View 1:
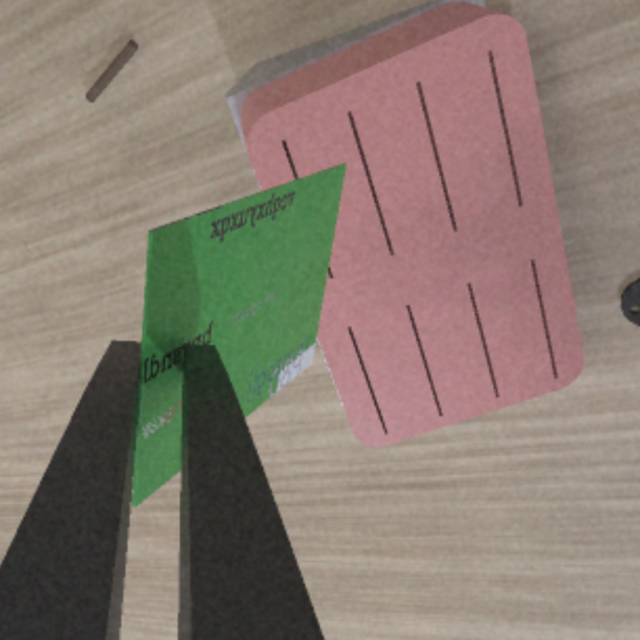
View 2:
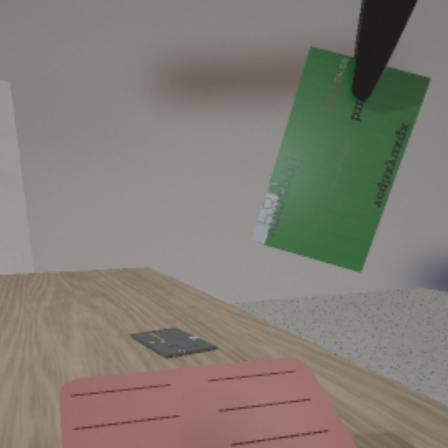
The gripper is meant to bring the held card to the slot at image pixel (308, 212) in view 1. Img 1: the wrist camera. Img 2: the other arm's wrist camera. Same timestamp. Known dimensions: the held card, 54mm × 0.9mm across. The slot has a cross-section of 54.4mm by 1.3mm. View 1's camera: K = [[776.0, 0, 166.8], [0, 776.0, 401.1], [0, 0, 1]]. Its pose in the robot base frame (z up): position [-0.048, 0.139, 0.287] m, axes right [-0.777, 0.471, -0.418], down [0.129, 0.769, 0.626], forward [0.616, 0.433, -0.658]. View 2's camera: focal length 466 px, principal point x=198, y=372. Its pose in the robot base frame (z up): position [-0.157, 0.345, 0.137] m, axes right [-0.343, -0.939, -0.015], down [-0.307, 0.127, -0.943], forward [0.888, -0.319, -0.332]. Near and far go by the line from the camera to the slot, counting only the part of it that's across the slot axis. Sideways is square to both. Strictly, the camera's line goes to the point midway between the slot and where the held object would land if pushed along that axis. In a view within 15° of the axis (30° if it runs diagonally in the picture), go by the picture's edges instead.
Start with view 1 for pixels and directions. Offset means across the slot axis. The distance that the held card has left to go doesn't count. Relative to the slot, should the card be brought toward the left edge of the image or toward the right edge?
It should be brought toward the right edge.

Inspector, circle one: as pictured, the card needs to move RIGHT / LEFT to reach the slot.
Right

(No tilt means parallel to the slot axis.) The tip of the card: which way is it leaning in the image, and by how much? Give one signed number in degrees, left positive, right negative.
-25°

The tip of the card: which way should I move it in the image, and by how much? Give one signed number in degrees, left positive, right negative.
25°

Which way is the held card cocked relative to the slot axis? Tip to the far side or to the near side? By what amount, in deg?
21° to the far side

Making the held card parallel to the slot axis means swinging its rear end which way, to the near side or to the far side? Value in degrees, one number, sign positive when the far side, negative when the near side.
+21

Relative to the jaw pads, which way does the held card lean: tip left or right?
Right

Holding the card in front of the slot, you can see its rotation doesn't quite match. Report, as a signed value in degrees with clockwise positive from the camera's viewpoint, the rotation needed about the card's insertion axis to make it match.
-26 degrees

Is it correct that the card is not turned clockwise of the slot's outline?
No

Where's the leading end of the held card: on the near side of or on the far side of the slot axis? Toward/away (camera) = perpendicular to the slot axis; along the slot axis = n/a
Near side

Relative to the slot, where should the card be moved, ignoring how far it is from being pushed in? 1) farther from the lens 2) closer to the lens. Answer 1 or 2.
1
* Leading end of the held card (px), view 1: x=327, y=269
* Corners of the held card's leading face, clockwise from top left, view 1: x=342, y=168, x=346, y=169, x=313, y=359, x=310, y=358
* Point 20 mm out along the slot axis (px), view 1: x=316, y=232
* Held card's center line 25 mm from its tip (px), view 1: x=286, y=293
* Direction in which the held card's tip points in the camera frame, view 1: [0.54, -0.36, 0.76]
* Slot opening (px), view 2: x=252, y=375
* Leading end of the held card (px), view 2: x=306, y=256
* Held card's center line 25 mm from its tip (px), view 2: x=323, y=203
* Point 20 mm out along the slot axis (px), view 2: x=259, y=350
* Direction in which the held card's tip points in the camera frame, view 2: [-0.27, 0.94, 0.22]
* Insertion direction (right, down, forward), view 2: [-0.10, 0.71, 0.70]
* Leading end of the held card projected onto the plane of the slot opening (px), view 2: x=271, y=371
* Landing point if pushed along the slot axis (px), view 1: x=292, y=181

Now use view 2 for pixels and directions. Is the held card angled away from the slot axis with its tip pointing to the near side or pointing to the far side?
Near side

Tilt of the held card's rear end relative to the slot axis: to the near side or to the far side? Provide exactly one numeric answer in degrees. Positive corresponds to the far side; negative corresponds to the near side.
+32
